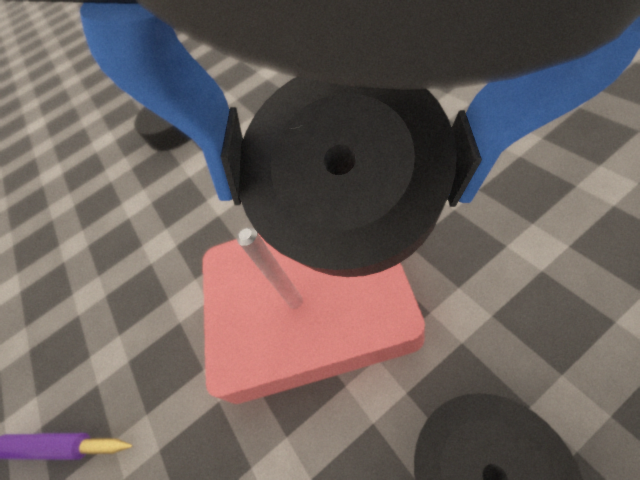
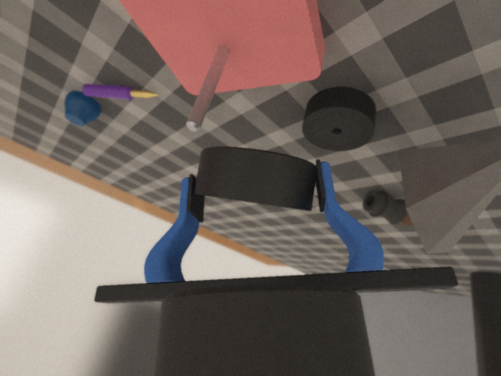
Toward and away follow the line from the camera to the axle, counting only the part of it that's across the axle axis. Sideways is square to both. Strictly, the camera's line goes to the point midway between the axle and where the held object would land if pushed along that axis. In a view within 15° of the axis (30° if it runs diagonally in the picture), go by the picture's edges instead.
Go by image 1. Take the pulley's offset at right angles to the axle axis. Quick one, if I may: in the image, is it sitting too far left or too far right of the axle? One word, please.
right
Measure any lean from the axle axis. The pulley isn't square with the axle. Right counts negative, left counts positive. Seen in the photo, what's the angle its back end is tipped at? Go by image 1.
8°
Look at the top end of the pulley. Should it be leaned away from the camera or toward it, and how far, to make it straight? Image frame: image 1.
Away from the camera, 20 degrees
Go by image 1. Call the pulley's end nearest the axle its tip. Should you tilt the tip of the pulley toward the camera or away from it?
toward
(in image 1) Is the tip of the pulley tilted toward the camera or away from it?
away
